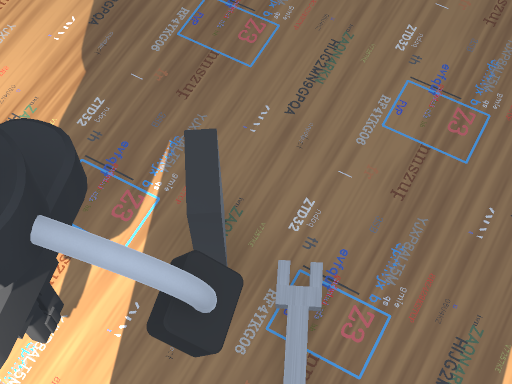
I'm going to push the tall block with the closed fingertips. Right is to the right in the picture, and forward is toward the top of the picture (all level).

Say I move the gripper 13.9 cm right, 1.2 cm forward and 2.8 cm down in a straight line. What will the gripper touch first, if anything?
The tall block
